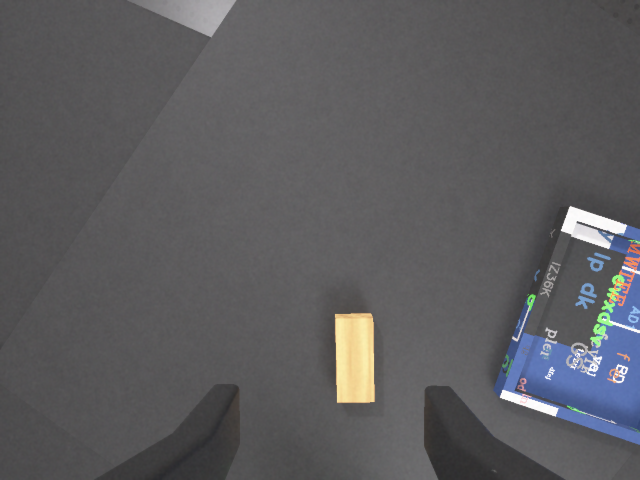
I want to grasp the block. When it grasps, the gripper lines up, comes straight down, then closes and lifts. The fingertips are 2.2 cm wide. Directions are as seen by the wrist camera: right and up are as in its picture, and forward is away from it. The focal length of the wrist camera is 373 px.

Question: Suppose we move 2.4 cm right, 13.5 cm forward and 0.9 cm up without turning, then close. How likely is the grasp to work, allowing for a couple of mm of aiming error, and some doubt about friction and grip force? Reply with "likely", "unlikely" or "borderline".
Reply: borderline
